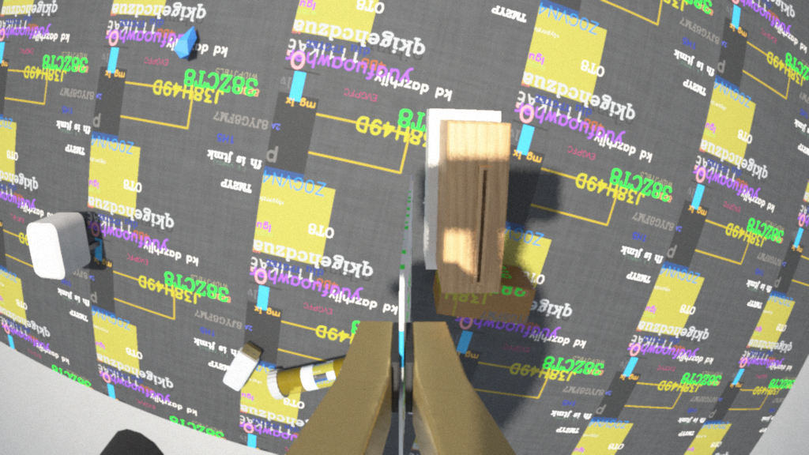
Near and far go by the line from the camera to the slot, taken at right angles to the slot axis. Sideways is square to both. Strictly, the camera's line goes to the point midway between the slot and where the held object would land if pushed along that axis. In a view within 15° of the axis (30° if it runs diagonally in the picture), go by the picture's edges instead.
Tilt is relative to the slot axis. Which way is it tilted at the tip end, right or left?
right
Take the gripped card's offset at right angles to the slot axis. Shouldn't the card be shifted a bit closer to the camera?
No
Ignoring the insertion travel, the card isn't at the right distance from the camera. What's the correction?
Move it farther from the camera.
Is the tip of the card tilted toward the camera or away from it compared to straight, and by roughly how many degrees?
Toward the camera, 3°
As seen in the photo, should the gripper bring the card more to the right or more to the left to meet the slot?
It should bring it more to the right.
